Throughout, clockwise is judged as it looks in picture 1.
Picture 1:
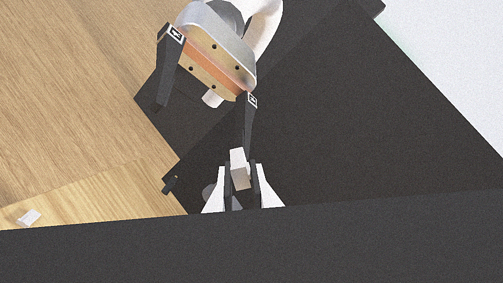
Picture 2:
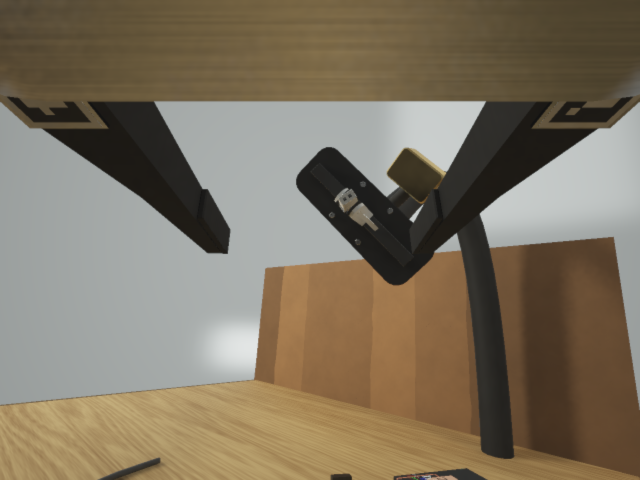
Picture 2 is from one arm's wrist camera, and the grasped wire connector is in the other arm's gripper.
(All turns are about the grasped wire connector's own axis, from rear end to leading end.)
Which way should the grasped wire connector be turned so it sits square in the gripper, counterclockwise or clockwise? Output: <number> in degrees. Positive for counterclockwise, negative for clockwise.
-10
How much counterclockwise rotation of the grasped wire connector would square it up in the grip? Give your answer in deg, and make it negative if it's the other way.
-10
